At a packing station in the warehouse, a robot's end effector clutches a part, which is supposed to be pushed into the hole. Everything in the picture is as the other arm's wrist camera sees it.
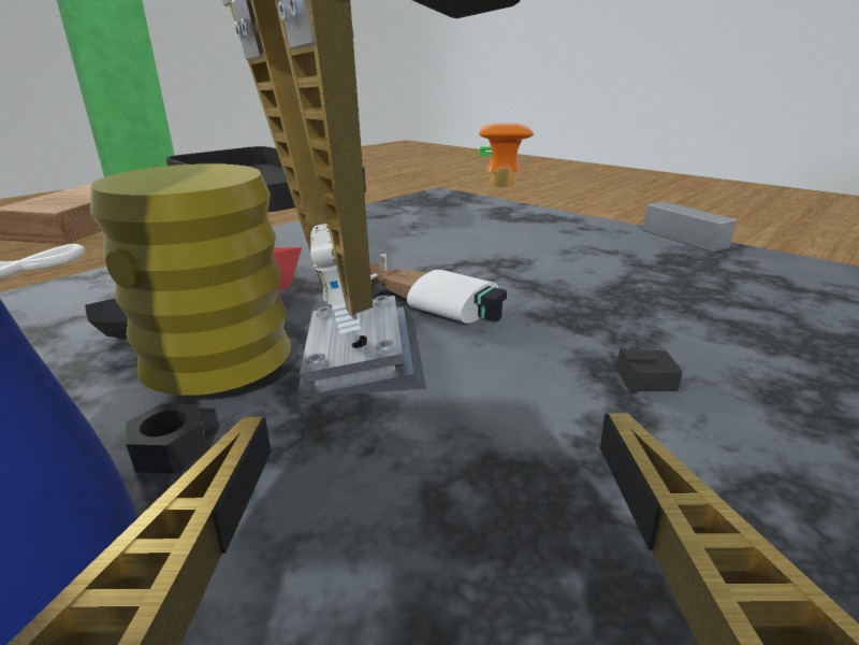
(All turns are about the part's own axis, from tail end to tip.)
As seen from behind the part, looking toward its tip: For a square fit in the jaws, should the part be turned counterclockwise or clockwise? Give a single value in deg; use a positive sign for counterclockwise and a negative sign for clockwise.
21
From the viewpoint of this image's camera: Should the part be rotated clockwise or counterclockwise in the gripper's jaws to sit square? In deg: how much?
counterclockwise, 21°
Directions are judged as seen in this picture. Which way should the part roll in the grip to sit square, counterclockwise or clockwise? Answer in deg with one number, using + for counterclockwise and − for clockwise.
21
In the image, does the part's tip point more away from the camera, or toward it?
away
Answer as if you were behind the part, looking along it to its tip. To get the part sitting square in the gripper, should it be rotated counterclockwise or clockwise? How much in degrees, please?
counterclockwise, 21°
